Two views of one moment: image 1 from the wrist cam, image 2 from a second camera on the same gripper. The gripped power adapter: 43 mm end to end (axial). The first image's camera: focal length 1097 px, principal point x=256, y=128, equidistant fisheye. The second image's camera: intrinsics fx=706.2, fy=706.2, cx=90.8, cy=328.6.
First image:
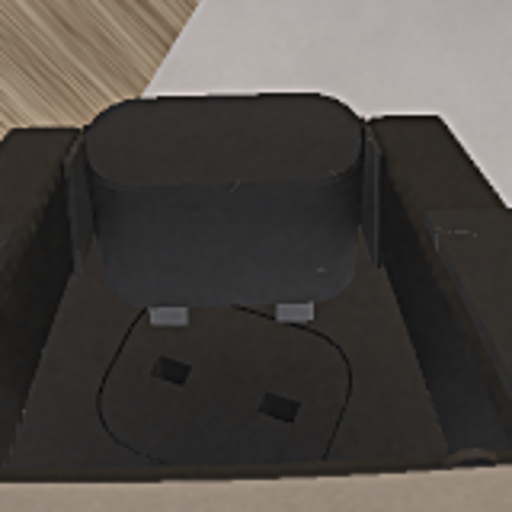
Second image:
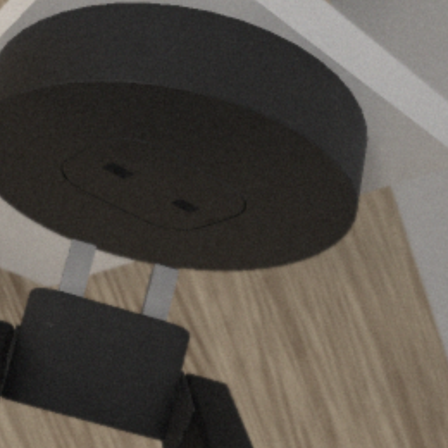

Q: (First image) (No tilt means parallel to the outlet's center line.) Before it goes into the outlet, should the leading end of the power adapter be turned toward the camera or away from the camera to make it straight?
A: away
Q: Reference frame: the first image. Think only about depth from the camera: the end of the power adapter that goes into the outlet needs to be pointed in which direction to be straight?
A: Away from the camera
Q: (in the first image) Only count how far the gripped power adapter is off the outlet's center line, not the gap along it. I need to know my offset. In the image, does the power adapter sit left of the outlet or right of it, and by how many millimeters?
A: Right of it, 2.8 mm
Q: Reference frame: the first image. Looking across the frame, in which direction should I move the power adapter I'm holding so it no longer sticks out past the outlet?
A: To the left.
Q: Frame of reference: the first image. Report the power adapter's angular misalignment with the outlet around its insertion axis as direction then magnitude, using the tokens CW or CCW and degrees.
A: CCW 24
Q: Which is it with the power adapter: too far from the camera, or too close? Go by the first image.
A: Too far from the camera, 5.6 mm.
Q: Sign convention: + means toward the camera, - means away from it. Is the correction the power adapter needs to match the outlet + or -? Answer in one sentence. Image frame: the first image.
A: The correction is +.
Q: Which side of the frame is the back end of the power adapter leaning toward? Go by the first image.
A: Right
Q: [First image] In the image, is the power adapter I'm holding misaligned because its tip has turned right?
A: No
